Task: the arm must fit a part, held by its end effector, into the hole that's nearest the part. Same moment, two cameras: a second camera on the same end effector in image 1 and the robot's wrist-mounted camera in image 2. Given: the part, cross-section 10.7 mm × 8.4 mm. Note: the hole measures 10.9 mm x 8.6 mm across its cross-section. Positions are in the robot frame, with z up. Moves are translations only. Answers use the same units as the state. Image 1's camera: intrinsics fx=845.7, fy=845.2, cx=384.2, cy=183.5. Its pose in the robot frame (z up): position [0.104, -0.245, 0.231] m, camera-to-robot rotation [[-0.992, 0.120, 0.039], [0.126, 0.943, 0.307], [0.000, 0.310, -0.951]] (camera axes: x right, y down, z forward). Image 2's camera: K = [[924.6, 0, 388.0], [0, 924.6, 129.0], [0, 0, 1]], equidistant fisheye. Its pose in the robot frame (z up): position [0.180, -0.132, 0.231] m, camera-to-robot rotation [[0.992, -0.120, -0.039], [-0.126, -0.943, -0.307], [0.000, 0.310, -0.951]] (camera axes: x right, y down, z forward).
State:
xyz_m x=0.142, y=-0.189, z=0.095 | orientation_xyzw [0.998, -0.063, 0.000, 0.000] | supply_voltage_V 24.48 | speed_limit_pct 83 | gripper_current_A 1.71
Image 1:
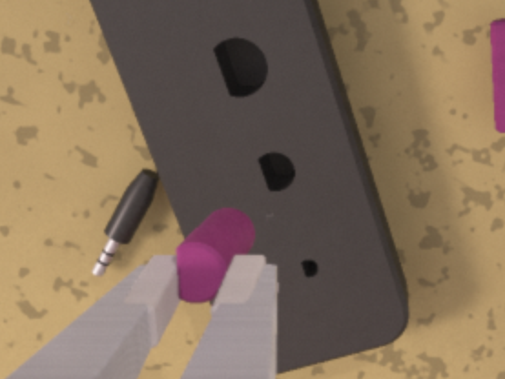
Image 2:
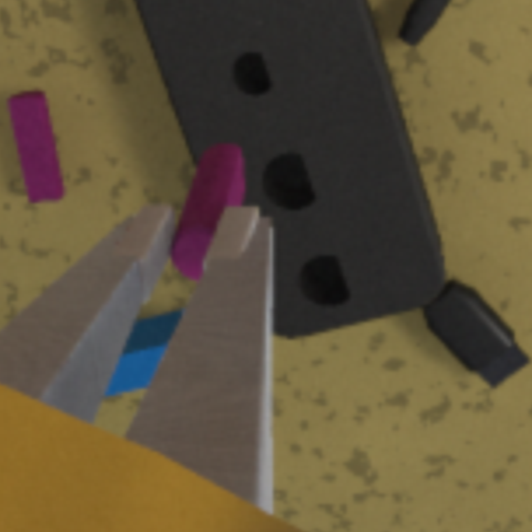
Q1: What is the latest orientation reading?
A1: [0.998, -0.063, 0.000, 0.000]

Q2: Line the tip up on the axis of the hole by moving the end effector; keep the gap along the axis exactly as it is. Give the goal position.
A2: x=0.140, y=-0.185, z=0.095

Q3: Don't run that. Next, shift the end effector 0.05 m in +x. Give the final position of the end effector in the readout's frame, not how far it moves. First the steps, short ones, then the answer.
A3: Now at x=0.142, y=-0.189, z=0.095
Move by x=0.050, y=0.000, z=0.000
x: 0.142 + 0.050 = 0.192
y: -0.189 + 0.000 = -0.189
z: 0.095 + 0.000 = 0.095
Answer: x=0.192, y=-0.189, z=0.095
